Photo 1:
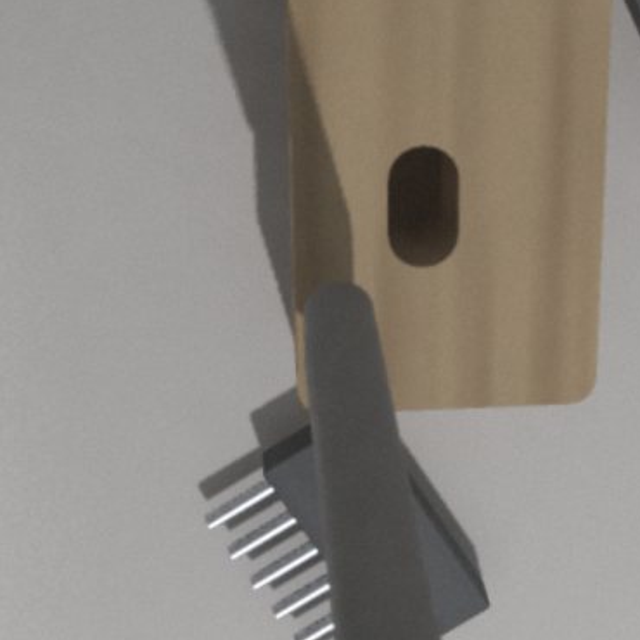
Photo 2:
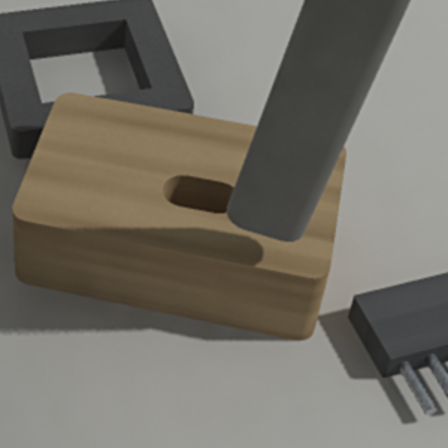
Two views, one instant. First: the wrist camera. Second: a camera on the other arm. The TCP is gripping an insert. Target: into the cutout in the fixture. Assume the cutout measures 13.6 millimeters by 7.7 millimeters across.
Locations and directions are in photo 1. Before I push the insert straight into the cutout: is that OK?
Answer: No. Tilt the insert's rear end 8° toward the camera, pivoting on its tip. Move the insert 12.3 mm right and 9.0 mm toward the camera. Then push it straight in.
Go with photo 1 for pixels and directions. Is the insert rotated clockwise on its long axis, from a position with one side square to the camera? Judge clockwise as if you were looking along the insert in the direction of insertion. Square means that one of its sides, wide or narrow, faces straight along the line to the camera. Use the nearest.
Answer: yes
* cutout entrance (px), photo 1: [423, 207]
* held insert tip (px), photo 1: [338, 337]
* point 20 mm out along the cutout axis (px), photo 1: [447, 265]
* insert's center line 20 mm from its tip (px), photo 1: [355, 442]
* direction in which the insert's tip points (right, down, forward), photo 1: [-0.11, -0.43, 0.90]
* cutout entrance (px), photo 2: [201, 194]
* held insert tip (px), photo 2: [265, 219]
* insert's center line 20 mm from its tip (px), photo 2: [301, 133]
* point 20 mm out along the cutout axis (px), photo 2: [211, 109]
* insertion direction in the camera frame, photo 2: [-0.02, 0.69, 0.72]
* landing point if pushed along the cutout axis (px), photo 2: [260, 248]
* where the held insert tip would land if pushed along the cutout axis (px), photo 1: [334, 313]
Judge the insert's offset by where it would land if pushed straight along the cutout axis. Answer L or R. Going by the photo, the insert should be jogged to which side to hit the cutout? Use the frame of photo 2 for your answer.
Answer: L
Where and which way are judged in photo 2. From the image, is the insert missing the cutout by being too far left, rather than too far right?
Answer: No
